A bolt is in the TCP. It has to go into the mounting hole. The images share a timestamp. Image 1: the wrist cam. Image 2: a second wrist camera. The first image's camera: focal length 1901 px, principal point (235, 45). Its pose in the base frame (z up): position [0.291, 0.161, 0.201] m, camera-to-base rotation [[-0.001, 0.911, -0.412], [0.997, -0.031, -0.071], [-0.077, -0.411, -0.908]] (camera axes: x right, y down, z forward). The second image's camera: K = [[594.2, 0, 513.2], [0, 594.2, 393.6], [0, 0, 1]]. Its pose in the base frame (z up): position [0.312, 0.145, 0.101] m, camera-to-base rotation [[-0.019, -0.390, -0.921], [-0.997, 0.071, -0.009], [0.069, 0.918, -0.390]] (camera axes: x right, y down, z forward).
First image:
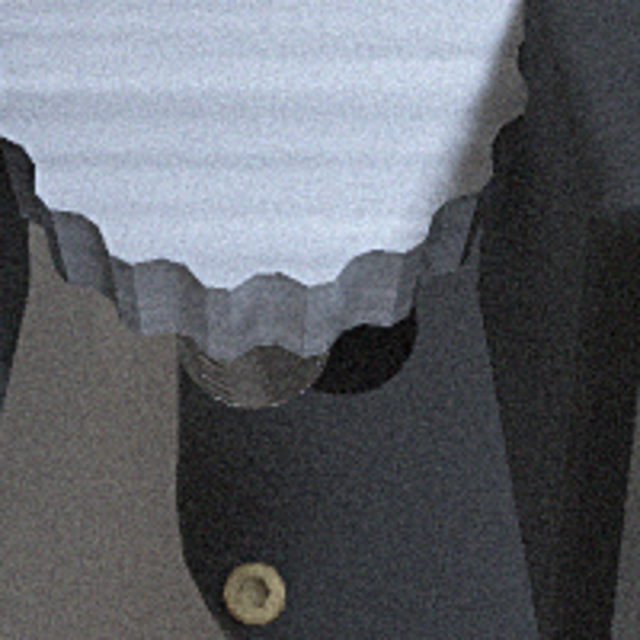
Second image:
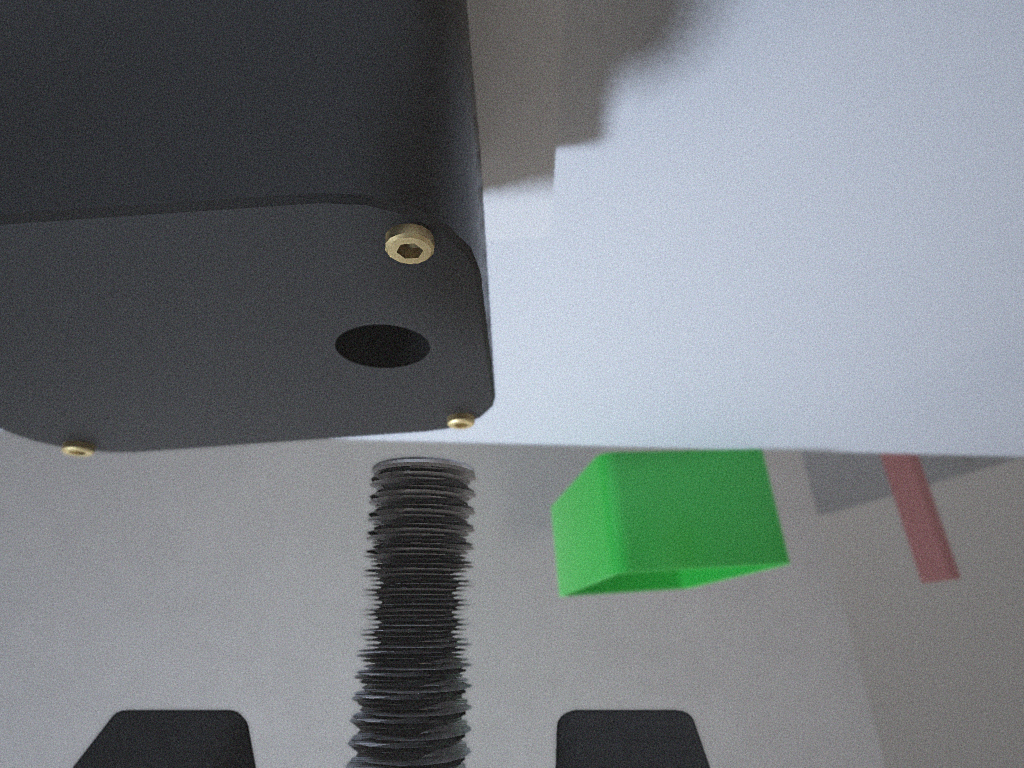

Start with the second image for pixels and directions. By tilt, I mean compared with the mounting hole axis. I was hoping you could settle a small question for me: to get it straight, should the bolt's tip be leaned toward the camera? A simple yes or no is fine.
No

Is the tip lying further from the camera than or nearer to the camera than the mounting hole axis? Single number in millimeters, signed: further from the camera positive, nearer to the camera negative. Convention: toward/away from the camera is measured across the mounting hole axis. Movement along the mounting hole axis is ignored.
-6

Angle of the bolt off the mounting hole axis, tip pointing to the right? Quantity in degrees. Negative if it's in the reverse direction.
+3

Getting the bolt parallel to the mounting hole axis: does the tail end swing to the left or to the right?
Right
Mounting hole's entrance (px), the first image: (343, 323)
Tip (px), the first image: (254, 335)
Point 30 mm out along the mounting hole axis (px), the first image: (330, 175)
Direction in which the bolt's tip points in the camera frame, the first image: [0.01, 0.46, 0.89]
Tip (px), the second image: (424, 468)
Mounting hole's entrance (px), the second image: (383, 347)
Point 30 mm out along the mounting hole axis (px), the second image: (377, 635)
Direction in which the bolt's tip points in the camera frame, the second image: [0.00, -0.94, 0.34]
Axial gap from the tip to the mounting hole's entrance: 16 mm
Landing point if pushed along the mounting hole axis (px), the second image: (422, 321)
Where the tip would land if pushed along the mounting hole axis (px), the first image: (270, 396)
